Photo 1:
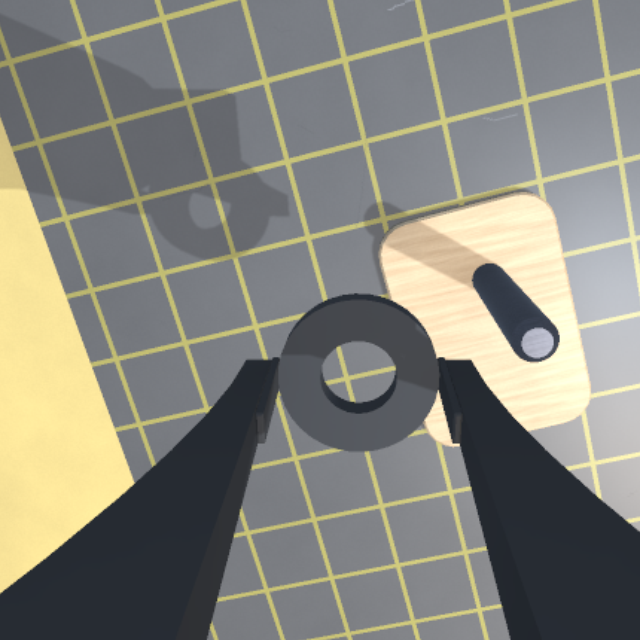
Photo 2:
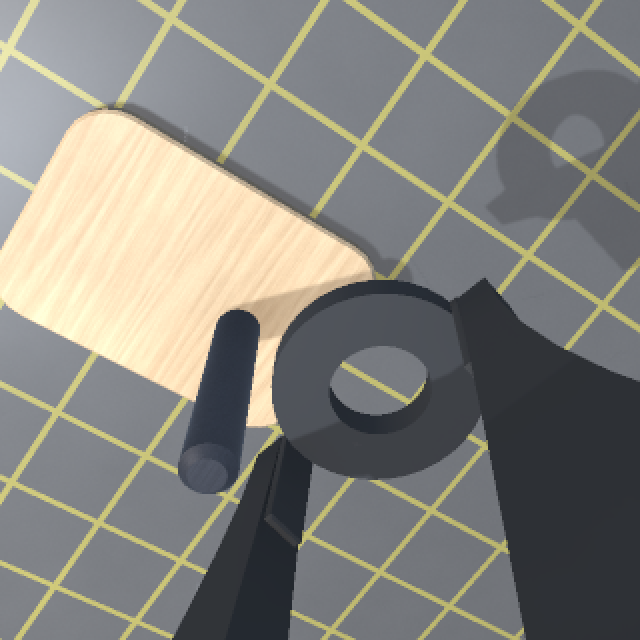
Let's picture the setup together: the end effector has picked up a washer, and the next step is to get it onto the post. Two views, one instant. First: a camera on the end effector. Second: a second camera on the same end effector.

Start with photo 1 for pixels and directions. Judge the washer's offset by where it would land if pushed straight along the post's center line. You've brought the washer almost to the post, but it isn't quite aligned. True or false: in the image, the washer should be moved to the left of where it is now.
False

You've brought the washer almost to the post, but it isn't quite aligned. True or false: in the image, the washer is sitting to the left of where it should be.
True

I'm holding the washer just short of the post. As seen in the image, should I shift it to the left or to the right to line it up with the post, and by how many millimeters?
To the right, 40 mm

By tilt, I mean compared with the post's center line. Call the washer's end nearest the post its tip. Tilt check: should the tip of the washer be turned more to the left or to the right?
right
